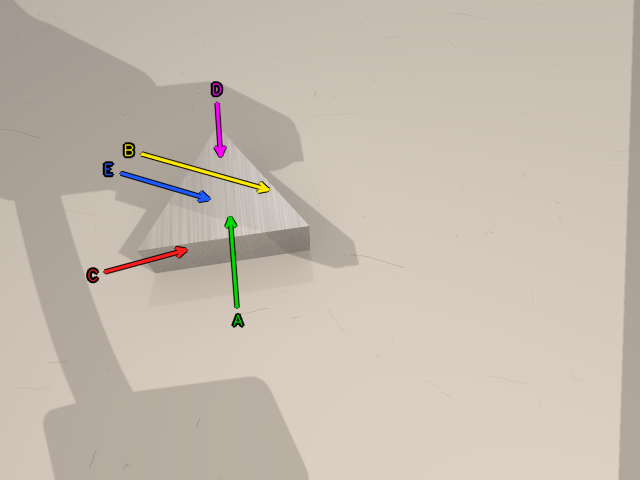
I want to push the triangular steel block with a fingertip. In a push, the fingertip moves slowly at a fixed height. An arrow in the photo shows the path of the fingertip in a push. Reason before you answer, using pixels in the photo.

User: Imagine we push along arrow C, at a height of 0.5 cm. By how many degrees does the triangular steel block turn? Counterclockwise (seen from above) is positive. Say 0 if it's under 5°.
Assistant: Center of mass: (226, 210)
Path: (105, 271) to (185, 250)
Looking along the push, its line passes 1.1 cm right of the center of mass.
Pushing on the right turns it counterclockwise.
Answer: 19
